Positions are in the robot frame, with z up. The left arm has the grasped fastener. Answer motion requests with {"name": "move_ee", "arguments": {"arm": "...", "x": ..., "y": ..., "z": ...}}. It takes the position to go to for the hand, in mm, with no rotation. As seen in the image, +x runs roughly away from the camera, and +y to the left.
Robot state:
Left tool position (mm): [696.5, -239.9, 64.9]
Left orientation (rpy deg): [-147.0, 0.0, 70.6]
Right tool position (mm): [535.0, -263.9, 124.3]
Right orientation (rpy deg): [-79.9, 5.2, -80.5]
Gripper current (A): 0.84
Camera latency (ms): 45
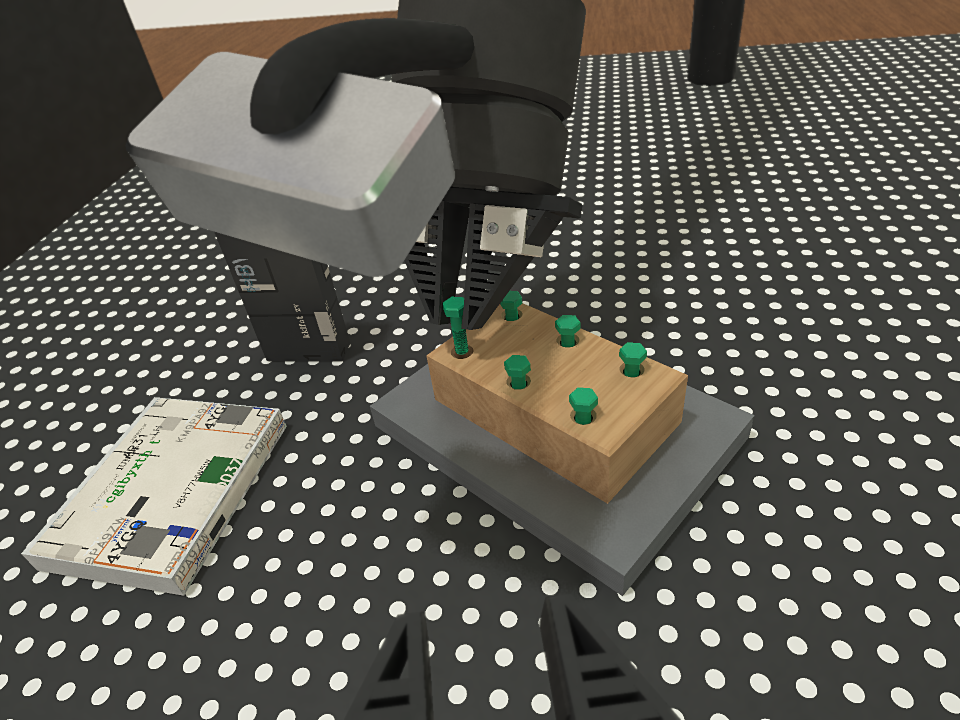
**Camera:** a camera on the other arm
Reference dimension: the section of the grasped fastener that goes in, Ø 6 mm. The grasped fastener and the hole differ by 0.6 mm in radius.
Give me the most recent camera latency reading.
45 ms
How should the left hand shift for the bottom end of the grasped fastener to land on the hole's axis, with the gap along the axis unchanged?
{"name": "move_ee", "arguments": {"arm": "left", "x": 696.5, "y": -239.9, "z": 64.9}}
